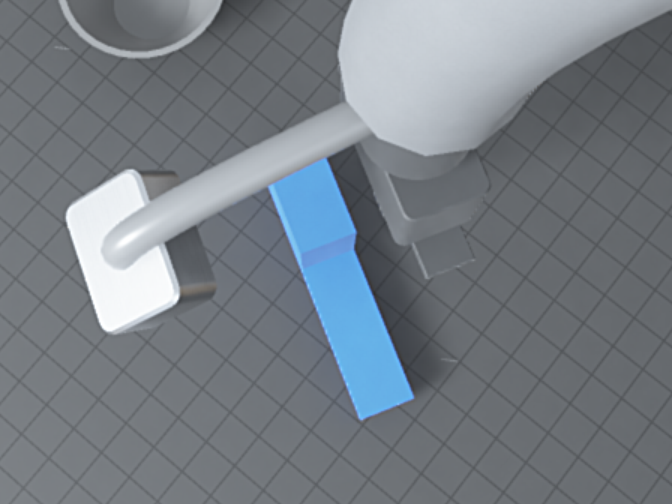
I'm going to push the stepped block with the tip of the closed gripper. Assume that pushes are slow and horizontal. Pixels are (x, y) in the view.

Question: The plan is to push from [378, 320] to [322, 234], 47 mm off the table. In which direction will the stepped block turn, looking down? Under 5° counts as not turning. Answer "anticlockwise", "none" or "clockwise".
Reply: none
